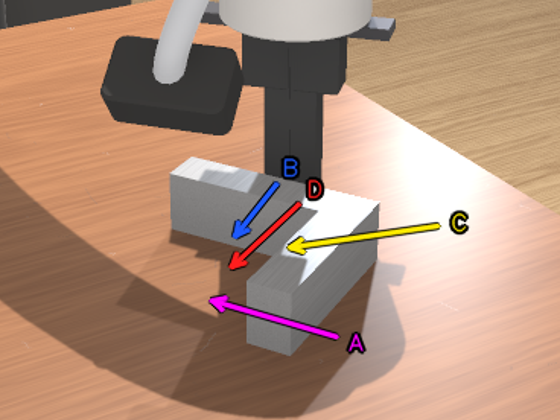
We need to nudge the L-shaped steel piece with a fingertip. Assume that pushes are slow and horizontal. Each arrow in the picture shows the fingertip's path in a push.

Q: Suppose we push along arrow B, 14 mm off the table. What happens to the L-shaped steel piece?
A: It slides, and turns counterclockwise by about 25° (seen from above).
